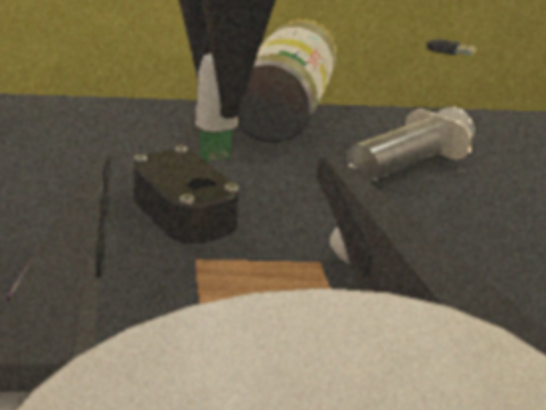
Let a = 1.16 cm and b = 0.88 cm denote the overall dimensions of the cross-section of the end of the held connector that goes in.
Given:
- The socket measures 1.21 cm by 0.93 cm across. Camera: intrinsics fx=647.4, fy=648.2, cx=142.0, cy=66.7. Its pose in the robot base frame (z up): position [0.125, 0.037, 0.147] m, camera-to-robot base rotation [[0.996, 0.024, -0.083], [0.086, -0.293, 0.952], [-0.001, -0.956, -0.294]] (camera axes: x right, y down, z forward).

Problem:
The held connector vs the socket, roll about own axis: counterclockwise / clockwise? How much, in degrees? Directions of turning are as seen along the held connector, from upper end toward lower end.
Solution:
Can't tell exactly from this view: probably between 24° clockwise and 10° counterclockwise. I'd look again from closer, or from another side.
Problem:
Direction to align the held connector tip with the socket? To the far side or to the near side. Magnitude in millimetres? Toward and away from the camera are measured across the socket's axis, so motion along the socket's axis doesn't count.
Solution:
3.5 mm to the near side
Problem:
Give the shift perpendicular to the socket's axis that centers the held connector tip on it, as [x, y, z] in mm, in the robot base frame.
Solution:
[-5.4, -3.4, 0.0]
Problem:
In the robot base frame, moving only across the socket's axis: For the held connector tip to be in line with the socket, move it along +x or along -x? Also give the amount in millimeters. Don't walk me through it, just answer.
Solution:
5.4 mm -x
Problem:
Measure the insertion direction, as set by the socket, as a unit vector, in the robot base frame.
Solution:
[0.00, 0.00, -1.00]
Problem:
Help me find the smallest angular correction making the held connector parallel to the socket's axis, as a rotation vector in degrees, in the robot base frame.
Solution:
[-2, -2, 0]
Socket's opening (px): [201, 184]
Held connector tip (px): [214, 157]
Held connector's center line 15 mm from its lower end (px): [216, 124]
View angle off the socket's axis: 63°
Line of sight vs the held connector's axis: 64°
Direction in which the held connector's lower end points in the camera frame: [-0.03, 0.95, 0.32]
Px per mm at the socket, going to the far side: 1.1
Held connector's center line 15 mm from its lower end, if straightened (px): [215, 124]
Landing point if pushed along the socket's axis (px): [213, 180]
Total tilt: 2°
